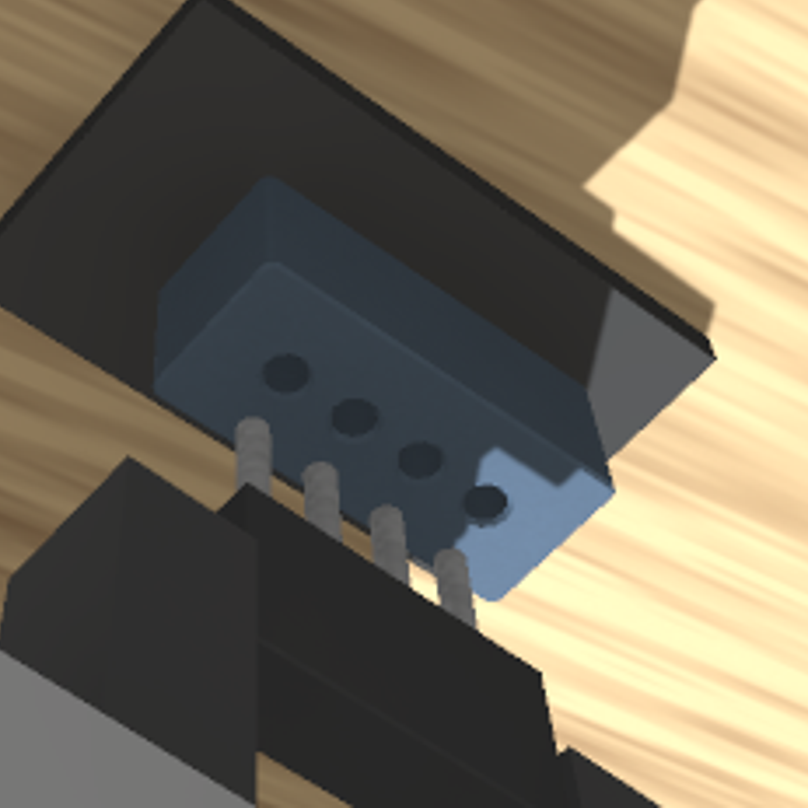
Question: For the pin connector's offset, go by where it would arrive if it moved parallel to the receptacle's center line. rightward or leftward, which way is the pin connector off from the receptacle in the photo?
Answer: leftward
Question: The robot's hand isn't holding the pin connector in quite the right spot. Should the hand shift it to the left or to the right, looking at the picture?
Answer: It should shift it to the right.
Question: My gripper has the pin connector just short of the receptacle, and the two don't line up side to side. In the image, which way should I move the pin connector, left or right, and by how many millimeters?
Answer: Right, 4 mm
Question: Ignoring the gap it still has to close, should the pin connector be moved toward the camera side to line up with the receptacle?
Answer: Yes
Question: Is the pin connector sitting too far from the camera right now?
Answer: Yes
